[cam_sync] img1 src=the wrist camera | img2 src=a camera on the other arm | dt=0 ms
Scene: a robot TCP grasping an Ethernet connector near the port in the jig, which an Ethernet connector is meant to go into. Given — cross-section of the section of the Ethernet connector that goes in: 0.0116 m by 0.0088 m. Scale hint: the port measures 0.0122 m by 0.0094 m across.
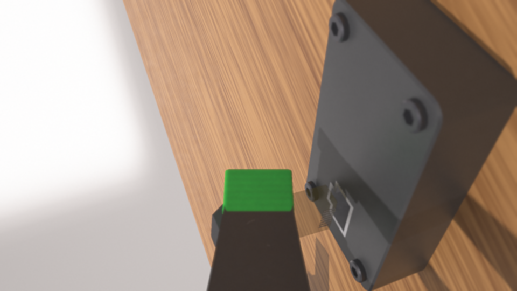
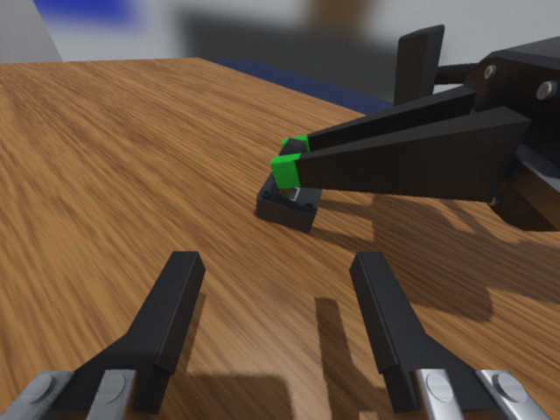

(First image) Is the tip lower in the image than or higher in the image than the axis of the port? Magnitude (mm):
Higher, 1.7 mm
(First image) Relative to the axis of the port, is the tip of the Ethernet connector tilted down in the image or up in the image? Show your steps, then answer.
Tip at (328, 206)
30 mm back along its center line: (225, 235)
If it were straight, that would be at (225, 242)
The difference has a component of 5.8 px up in the image
At about 3.94 px/mm, that's 5.8 / 3.94 = 1.5 mm
Its back end leans asin(1.5 / 30) = 3° that way, so its tip points down in the image
Answer: Down
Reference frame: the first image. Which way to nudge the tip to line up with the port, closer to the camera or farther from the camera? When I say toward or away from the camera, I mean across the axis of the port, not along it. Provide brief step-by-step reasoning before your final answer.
The first image: tip at (328, 206), port at (340, 209)
The second image: tip at (285, 191), port at (290, 192)
Let g be the gap along the axis, d the offset away from the first image's camera, and s the offset downward in the first image
s ≈ -1.7 mm
In the first image it looks 3.0 mm out along the axis: 0.93 g + 0.37 d = 3.0
In the second image it looks 0.1 mm out along the axis: 0.79 g - 0.5 d - 0.37 s = 0.1
Solving: g = 1.7 mm, d = 3.8 mm
Answer: Closer
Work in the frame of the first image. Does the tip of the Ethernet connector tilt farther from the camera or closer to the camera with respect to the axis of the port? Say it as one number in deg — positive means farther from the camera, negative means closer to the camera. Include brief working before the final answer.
Tip at (328, 206)
30 mm back along its center line: (225, 235)
If it were straight, that would be at (225, 242)
The difference has a component of 1.6 px closer to the camera
At about 0.58 px/mm, that's 1.6 / 0.58 = 2.8 mm
Its back end leans asin(2.8 / 30) = 5° that way, so its tip points farther from the camera
Answer: 5
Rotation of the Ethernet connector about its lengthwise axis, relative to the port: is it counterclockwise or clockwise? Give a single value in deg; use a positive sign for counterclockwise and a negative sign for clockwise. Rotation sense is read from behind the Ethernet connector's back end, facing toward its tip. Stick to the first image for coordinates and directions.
3
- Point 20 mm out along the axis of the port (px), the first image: (272, 233)
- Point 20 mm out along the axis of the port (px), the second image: (296, 166)
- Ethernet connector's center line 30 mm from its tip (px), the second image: (294, 146)
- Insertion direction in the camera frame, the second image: [-0.12, 0.71, 0.69]
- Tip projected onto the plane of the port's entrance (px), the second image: (285, 193)
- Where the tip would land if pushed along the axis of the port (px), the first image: (333, 205)
